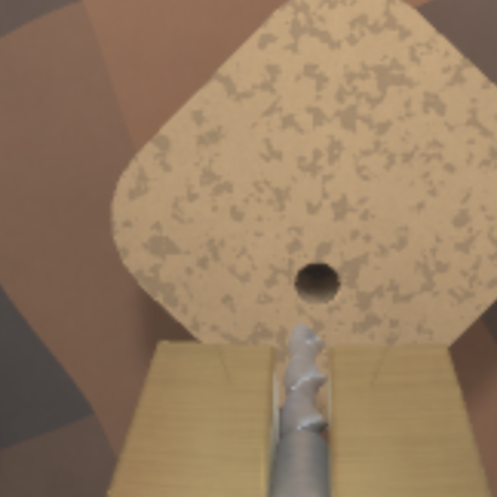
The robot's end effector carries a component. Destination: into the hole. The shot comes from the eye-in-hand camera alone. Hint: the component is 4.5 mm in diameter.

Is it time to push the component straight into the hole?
Not yet. Shift the component 1 mm to the right and 5 mm nearer to the camera. Then slide it straight in.
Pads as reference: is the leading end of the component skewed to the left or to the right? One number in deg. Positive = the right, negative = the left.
0
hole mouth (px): (317, 284)
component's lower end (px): (308, 337)
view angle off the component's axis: 19 degrees
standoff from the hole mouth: 8 mm
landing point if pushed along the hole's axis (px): (309, 317)
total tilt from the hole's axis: 0 degrees
